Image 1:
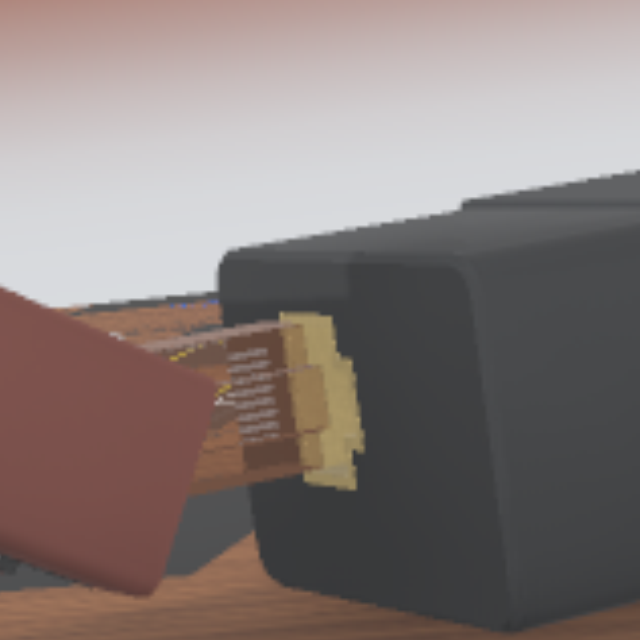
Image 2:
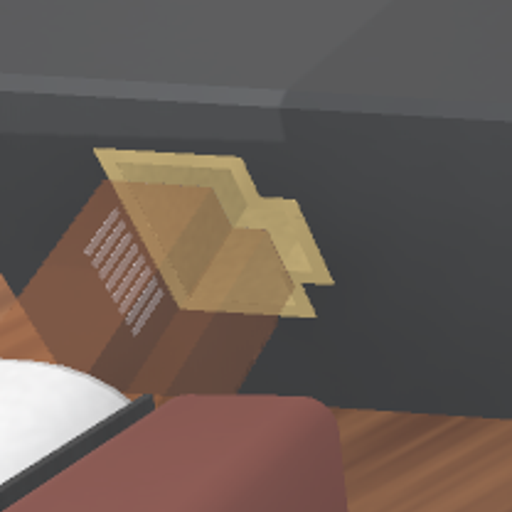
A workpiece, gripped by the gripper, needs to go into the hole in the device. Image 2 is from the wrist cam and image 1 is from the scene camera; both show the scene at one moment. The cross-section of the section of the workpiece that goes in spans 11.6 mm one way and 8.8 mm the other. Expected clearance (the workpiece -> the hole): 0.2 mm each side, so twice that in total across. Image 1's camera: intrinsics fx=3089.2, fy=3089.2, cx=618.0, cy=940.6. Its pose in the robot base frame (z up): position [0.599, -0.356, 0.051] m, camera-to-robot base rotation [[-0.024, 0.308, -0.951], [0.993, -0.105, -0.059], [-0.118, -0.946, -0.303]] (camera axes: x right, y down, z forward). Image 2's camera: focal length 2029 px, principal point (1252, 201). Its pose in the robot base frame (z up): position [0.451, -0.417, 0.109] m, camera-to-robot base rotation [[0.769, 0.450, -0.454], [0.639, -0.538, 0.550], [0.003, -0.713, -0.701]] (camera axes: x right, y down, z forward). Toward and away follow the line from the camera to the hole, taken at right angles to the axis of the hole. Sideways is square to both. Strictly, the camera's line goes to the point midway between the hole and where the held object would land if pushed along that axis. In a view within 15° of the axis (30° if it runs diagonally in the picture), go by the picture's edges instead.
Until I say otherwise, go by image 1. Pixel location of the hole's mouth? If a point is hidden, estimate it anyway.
(318, 400)
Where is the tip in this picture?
(296, 394)
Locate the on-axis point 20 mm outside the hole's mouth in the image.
(94, 445)
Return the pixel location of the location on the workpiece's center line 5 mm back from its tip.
(241, 405)
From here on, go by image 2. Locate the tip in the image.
(196, 249)
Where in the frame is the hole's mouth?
(209, 236)
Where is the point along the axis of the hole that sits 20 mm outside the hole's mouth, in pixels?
(44, 496)
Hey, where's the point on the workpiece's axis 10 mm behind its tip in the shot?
(113, 375)
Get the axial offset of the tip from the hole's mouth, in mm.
2 mm
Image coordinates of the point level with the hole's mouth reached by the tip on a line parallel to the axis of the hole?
(211, 225)
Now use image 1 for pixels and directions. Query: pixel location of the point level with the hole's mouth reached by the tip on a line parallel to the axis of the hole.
(319, 389)
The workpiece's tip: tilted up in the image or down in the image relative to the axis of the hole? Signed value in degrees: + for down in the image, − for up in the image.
0
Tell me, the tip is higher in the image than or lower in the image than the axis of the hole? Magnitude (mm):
Higher, 1 mm
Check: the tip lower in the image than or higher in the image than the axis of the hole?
Higher
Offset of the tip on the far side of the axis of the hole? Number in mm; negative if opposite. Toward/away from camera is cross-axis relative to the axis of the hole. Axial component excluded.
-1
